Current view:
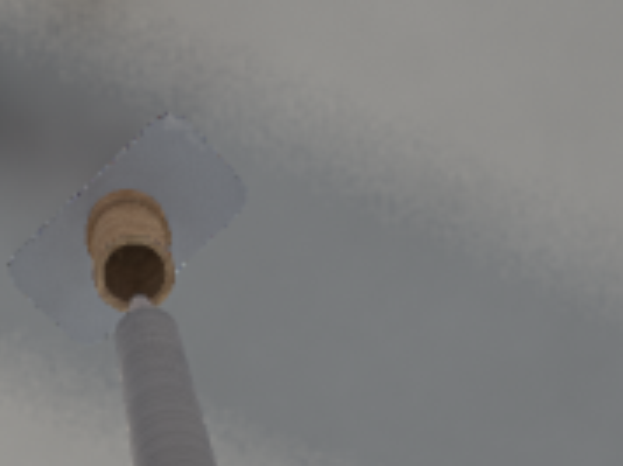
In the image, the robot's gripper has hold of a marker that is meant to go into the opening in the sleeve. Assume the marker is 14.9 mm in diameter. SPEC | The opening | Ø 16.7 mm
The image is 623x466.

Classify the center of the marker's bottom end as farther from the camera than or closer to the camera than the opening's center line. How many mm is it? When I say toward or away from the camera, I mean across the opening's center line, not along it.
farther, 1.6 mm
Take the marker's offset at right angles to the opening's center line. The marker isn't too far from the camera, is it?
Yes, it is.
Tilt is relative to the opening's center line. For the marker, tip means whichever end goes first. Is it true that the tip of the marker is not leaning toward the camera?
No
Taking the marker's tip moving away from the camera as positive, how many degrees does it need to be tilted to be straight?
6°
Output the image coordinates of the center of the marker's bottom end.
(137, 294)
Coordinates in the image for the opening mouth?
(134, 274)
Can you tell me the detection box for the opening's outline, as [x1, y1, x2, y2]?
[103, 244, 165, 304]
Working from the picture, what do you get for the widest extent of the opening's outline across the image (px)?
63 px
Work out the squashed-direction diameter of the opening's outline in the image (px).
60 px
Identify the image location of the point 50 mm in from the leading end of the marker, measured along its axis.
(157, 385)
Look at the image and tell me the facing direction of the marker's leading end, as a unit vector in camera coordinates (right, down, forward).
[-0.19, -0.42, 0.89]
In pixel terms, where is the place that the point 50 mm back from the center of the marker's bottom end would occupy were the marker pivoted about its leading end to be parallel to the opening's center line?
(148, 363)
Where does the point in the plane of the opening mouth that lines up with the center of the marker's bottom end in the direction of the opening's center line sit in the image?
(135, 280)
